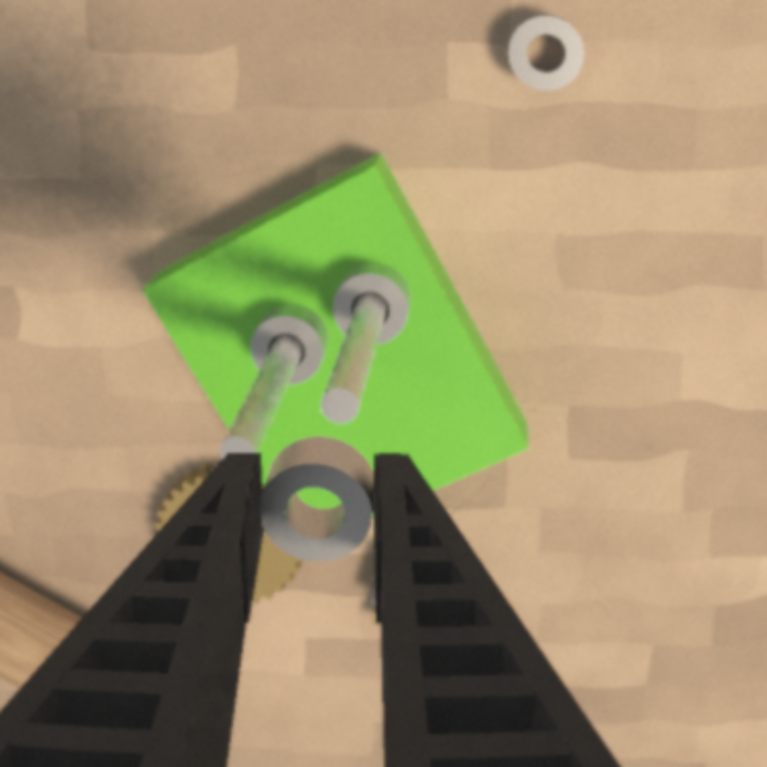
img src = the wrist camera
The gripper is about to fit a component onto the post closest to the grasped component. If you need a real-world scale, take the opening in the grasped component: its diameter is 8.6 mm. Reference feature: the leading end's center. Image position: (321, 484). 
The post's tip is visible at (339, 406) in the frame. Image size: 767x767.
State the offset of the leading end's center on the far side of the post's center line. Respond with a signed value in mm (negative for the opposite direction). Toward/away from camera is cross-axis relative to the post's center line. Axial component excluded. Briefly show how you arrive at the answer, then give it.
Leading end at (321, 484), post at (339, 406)
Gap along the axis ≈ 28.9 mm
Pushed straight on, it lands at (346, 405)
Its miss has a component of 3.0 px toward the camera
Scale that way ≈ 5.17 px/mm
Offset = 3.0 / 5.17 = 0.6 mm
Final answer: -0.6
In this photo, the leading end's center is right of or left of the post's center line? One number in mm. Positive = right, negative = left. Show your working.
Leading end at (321, 484), post at (339, 406)
Gap along the axis ≈ 28.9 mm
Pushed straight on, it lands at (346, 405)
Its miss has a component of 6.0 px right
Scale that way ≈ 5.74 px/mm
Offset = 6.0 / 5.74 = 1.0 mm
Final answer: +1.0
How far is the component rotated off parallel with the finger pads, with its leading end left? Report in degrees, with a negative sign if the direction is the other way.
-4
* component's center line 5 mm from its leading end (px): (318, 500)
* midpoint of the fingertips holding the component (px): (318, 491)
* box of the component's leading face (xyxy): [268, 435, 375, 530]
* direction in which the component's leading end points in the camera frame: [0.08, -0.36, 0.93]
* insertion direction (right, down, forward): [0.11, -0.36, 0.93]
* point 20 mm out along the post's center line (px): (322, 458)
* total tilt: 2 deg
